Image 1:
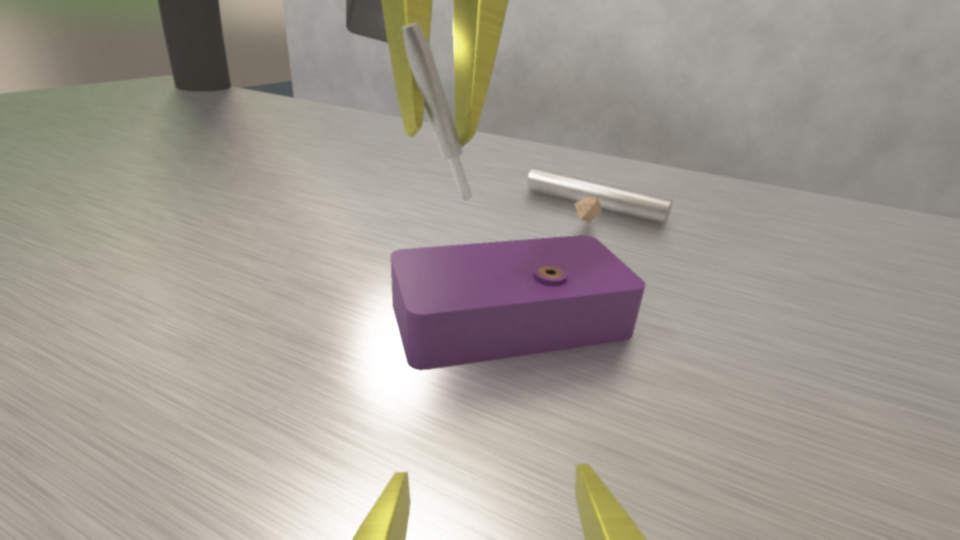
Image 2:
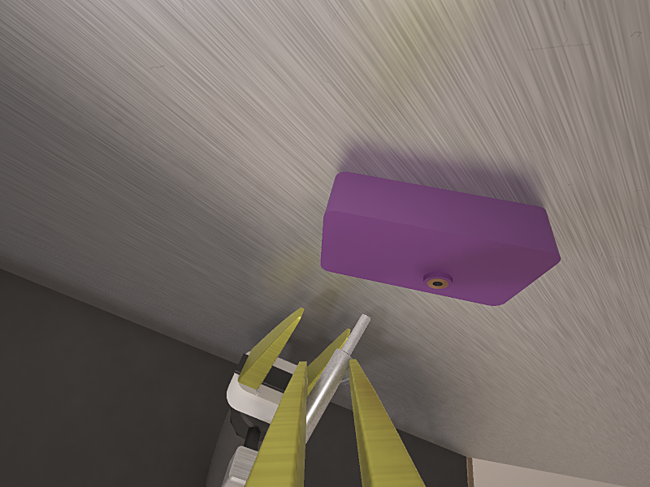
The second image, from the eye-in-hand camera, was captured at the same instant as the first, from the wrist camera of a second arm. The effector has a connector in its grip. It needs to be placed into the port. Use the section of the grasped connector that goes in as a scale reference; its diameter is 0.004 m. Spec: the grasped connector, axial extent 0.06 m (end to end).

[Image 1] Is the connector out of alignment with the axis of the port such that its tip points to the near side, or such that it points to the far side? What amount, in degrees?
10° to the far side
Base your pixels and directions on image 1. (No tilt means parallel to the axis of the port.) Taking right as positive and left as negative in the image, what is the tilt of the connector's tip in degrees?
18°
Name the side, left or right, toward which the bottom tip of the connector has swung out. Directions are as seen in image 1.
right
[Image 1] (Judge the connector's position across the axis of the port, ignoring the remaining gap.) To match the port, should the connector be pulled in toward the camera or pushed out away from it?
Pushed out
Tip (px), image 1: [467, 198]
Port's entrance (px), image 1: [550, 272]
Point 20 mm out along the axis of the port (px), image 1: [557, 225]
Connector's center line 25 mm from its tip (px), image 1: [446, 135]
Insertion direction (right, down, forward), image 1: [-0.07, 0.87, 0.48]
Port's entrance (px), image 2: [437, 283]
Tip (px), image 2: [366, 316]
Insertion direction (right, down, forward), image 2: [0.21, -0.79, 0.58]
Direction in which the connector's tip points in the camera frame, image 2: [0.54, -0.70, 0.47]
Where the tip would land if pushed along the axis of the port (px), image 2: [374, 259]
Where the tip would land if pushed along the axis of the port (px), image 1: [464, 267]
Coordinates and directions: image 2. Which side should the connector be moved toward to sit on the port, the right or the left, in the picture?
right
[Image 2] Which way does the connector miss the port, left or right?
left
